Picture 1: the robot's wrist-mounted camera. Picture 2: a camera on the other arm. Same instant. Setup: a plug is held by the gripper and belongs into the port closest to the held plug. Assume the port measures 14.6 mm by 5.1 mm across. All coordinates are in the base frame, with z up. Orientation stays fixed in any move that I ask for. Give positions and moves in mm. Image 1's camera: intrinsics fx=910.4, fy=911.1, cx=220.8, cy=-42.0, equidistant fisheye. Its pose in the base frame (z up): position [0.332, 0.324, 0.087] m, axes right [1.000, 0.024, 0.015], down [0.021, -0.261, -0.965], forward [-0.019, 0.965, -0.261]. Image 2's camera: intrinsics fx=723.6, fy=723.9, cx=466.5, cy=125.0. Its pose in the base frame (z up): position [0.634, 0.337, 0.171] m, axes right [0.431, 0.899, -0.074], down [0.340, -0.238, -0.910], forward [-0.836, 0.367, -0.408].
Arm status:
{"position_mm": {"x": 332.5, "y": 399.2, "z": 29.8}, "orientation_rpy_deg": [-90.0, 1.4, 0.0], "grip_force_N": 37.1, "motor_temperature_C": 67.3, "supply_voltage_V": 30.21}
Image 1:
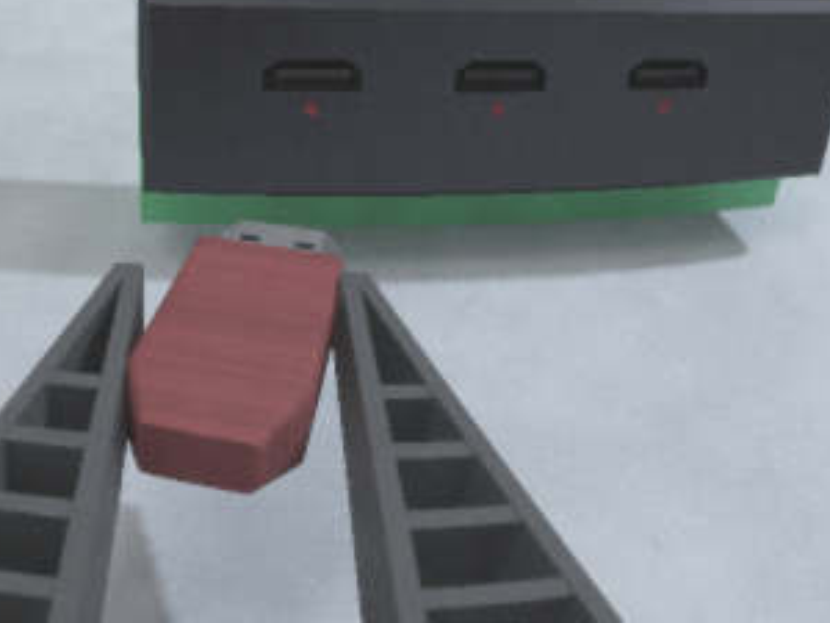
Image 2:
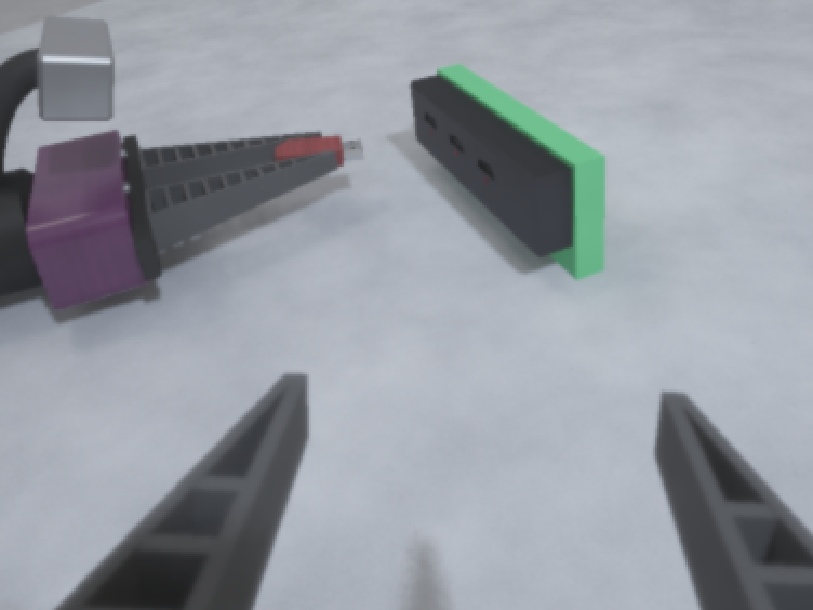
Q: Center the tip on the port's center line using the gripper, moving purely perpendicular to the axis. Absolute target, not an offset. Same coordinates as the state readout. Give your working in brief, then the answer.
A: Now at {"x": 332.5, "y": 399.2, "z": 29.8}
Move by {"x": 5.4, "y": 0.0, "z": 7.4}
x: 332.5 + 5.4 = 337.9
y: 399.2 + 0.0 = 399.2
z: 29.8 + 7.4 = 37.2
So: {"x": 337.9, "y": 399.2, "z": 37.2}
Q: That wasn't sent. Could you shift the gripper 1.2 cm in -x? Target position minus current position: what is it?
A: {"x": -12.0, "y": 0.0, "z": 0.0}
